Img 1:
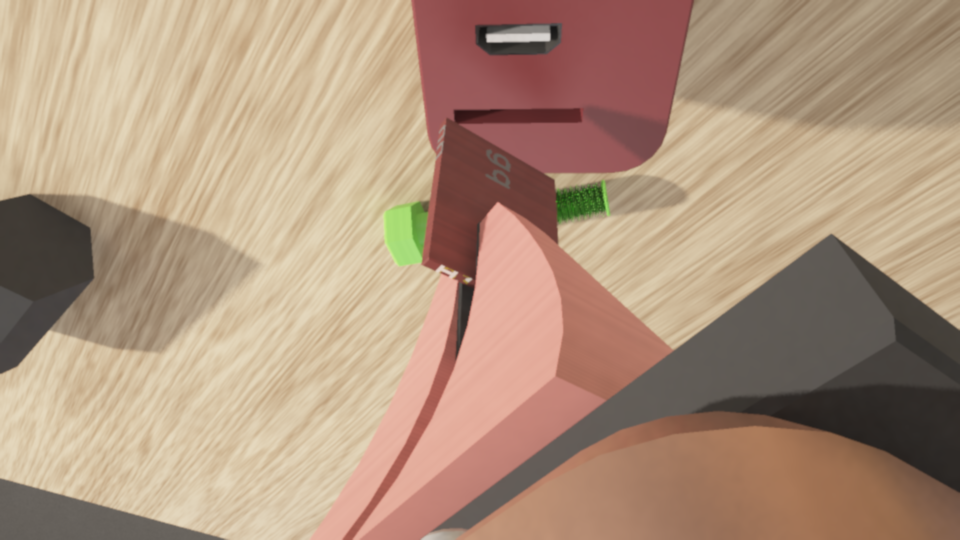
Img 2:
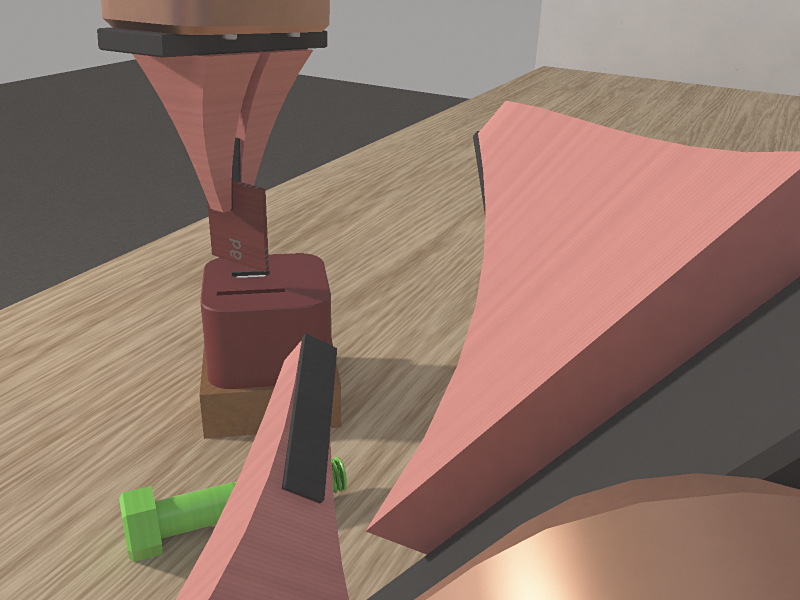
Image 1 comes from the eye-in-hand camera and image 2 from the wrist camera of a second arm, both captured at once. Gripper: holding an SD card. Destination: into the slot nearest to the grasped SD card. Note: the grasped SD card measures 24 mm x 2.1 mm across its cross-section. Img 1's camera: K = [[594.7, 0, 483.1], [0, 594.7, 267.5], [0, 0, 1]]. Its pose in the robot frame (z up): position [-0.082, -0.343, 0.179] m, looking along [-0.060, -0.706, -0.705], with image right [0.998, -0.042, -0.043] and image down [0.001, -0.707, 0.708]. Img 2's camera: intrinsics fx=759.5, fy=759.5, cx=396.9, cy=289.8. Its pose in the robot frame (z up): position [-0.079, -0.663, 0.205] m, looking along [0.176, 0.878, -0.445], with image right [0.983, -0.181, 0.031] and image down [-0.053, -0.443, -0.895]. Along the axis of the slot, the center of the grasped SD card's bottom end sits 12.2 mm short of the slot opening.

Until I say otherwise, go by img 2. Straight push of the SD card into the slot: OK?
Not yet. Swing the SD card's rear end 5.3 deg away from the camera, pivoting on its leading end. Turn it 36.9 deg counterclockwise, as seen from its rear end. Move the SD card 3 mm right. Then guide it straight in.
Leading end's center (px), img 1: (499, 152)
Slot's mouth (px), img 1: (518, 116)
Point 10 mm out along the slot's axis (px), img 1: (517, 145)
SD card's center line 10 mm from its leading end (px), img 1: (498, 190)
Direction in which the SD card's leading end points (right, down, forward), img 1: [0.04, -0.77, 0.64]
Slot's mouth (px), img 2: (251, 291)
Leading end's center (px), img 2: (240, 262)
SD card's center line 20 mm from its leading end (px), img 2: (236, 213)
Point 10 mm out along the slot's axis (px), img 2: (249, 267)
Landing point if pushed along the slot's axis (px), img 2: (242, 292)
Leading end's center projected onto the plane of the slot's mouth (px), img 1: (501, 117)
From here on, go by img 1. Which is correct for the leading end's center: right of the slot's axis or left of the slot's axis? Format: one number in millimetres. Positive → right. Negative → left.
-3
